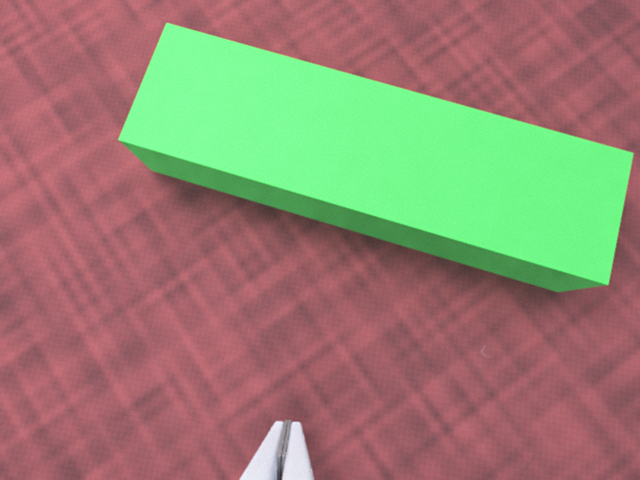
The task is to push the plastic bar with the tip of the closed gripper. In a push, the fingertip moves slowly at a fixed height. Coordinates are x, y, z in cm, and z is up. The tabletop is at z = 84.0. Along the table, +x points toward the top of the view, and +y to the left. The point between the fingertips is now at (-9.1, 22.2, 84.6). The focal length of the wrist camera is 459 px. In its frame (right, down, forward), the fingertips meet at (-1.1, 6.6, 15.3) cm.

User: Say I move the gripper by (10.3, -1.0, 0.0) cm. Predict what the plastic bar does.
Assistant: It slides, and turns clockwise by about 20° (seen from above).

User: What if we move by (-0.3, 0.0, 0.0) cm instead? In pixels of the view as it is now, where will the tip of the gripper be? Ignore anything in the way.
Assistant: (287, 448)
